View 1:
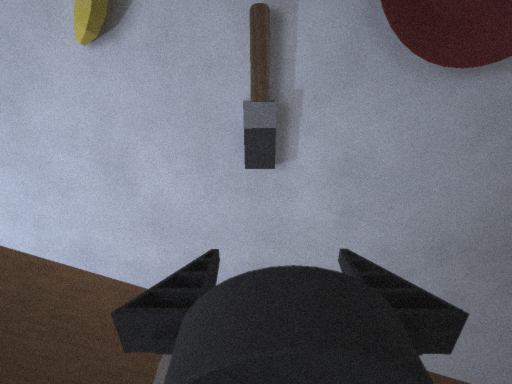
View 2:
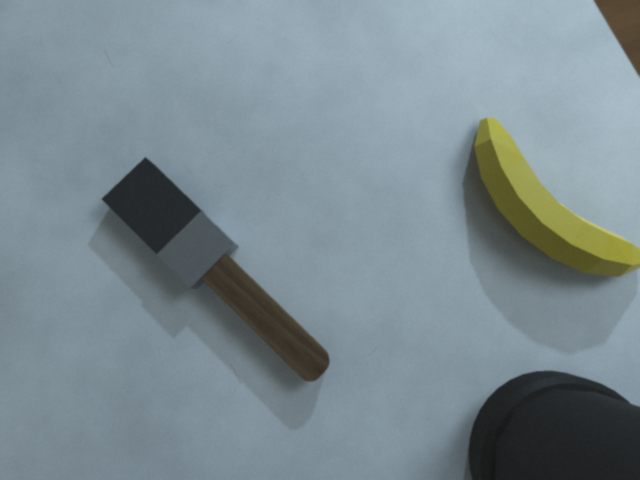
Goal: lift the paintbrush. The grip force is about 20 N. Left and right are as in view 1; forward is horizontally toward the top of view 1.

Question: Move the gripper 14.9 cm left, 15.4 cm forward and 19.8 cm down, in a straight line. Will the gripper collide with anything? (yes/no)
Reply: yes

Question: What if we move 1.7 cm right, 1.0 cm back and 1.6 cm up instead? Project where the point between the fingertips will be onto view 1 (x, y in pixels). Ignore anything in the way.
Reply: (311, 289)

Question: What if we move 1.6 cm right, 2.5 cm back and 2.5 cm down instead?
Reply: (297, 260)
